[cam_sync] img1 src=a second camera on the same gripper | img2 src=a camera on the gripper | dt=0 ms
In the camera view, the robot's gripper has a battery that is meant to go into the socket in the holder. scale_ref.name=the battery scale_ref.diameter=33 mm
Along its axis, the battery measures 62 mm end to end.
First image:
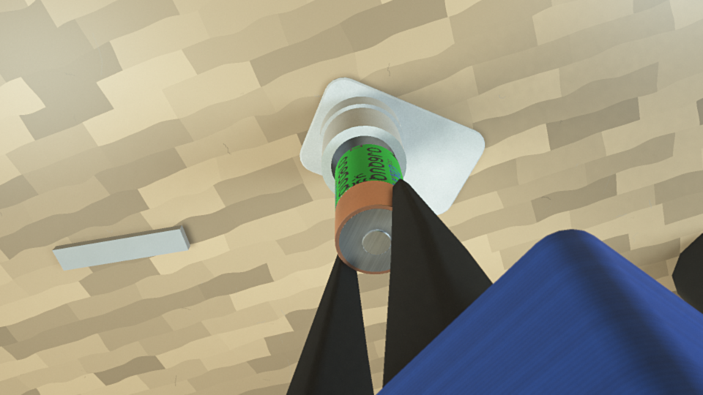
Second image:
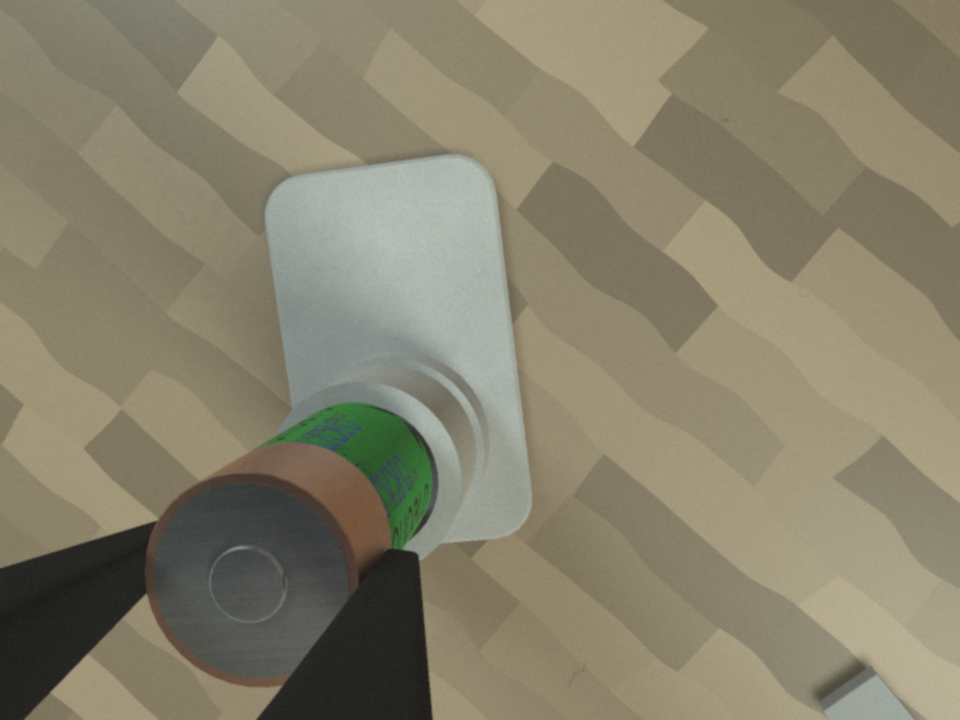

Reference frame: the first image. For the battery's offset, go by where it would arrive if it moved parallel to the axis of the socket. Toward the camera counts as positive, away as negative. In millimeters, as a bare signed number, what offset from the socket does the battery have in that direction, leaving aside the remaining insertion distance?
-1

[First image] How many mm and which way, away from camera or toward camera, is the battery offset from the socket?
1 mm away from the camera.

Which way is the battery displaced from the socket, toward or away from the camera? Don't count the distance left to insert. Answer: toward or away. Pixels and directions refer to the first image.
away

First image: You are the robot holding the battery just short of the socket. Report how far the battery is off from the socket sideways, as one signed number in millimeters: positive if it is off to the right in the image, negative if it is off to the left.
+2 mm
